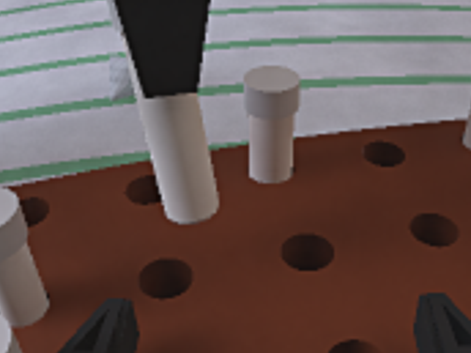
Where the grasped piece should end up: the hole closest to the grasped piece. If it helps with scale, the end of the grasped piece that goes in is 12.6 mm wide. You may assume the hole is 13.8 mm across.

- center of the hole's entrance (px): (165, 277)
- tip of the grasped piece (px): (193, 210)
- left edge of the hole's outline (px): (137, 281)
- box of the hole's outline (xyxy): [137, 258, 193, 298]
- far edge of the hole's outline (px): (163, 258)
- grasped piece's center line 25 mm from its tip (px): (170, 113)
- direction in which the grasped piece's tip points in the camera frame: [0.11, 0.75, 0.65]
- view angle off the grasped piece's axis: 58.1°
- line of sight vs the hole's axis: 44.2°
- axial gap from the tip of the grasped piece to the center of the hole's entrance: 16.4 mm
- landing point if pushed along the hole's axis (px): (198, 260)
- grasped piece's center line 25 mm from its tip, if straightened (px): (184, 118)
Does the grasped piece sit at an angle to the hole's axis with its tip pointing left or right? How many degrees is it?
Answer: right, 6.0°
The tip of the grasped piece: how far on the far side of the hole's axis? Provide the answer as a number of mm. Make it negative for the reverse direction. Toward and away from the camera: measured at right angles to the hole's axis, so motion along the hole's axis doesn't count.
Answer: 4.4
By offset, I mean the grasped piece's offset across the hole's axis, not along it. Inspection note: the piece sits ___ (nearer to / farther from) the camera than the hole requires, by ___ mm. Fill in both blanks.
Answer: Farther from, 4.4 mm
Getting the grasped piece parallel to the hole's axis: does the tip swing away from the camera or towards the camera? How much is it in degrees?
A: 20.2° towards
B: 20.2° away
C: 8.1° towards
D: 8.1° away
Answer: D
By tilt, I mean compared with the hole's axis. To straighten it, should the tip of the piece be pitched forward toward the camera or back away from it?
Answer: The tip should be pitched back away from the camera.
